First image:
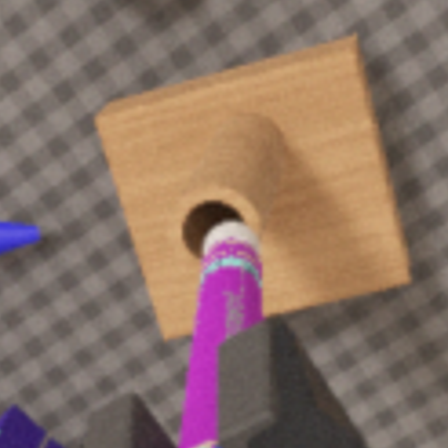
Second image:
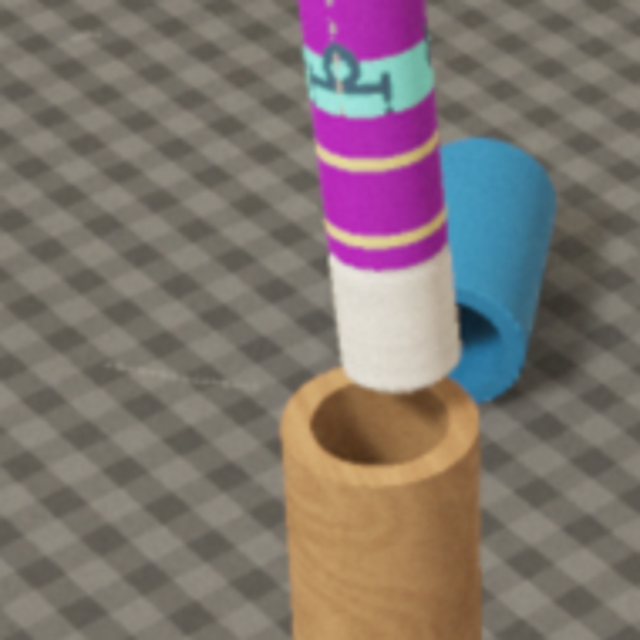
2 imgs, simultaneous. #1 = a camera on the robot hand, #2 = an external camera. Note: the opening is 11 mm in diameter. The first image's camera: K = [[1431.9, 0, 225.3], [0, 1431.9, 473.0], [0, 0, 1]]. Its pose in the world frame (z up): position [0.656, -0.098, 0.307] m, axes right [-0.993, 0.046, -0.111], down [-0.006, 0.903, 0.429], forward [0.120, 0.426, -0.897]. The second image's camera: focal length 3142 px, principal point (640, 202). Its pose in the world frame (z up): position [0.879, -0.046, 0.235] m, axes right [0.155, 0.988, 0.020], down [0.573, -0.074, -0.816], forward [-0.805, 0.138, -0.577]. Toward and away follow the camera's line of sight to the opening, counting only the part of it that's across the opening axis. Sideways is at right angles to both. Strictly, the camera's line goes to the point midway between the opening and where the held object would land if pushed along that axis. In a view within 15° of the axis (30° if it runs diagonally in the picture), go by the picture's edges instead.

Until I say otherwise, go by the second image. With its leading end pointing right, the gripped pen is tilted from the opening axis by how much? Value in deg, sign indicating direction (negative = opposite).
3.8
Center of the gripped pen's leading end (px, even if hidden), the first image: (232, 249)

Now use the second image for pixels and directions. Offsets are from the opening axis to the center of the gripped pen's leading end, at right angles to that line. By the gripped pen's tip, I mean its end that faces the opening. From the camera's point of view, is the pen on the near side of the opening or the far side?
The far side.

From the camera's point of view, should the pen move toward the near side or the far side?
Toward the near side.
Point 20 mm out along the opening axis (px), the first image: (199, 268)
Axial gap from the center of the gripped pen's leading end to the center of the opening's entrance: 2.7 mm
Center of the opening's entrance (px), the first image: (214, 232)
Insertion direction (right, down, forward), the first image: [0.11, -0.43, 0.90]
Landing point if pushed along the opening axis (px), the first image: (234, 244)
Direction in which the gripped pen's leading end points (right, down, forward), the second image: [0.05, 0.86, 0.50]
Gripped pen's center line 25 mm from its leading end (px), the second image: (371, 89)

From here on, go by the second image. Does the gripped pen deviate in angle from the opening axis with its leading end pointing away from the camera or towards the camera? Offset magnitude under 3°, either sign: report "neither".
Towards

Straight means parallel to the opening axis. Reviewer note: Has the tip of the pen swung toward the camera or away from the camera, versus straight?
The tip has swung 5.4° toward the camera.
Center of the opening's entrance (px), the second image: (380, 422)
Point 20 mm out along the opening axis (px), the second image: (372, 215)
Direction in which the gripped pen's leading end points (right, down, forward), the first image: [0.02, -0.37, 0.93]
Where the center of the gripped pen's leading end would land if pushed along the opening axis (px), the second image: (403, 394)
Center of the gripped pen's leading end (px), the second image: (402, 367)

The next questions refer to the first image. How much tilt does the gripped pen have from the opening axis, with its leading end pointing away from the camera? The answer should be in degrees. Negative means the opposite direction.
5.4
